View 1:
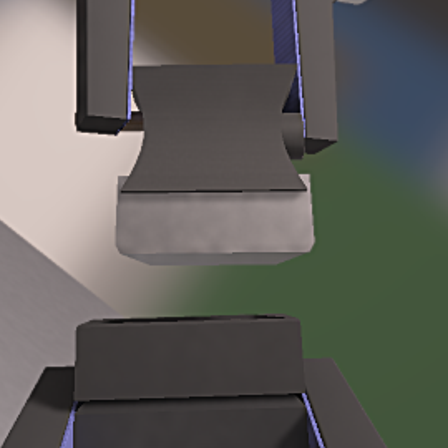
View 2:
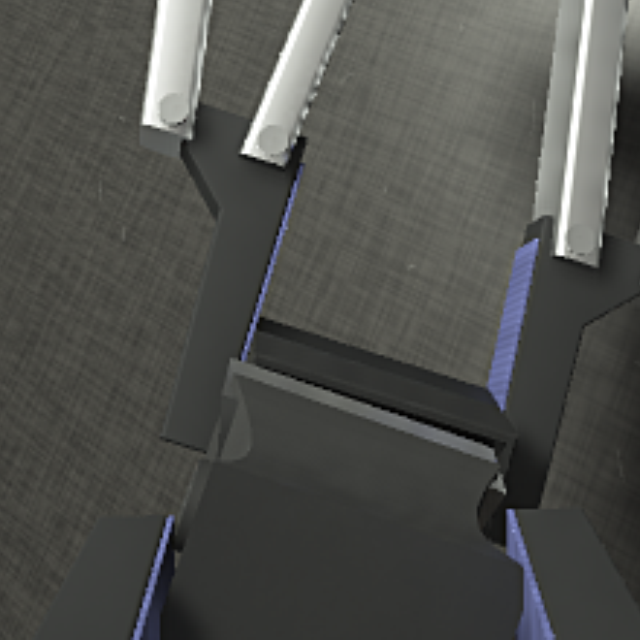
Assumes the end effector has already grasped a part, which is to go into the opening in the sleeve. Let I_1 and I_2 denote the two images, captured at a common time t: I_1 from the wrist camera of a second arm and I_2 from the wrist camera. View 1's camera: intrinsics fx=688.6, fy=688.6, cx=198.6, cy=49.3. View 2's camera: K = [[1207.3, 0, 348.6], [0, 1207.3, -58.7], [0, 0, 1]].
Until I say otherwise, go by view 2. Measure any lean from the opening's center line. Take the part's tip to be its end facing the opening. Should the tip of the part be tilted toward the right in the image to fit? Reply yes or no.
no
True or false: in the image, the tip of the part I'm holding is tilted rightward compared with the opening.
True
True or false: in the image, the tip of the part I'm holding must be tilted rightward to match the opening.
False
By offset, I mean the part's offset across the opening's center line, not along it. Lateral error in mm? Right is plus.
-3 mm
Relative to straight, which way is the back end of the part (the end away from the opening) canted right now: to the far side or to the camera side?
Far side
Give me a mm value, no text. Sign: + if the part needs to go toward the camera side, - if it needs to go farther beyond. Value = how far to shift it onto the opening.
-4
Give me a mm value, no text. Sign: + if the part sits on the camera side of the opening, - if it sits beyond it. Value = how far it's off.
4
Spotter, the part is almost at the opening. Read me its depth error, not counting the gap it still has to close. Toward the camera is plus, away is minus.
+4 mm
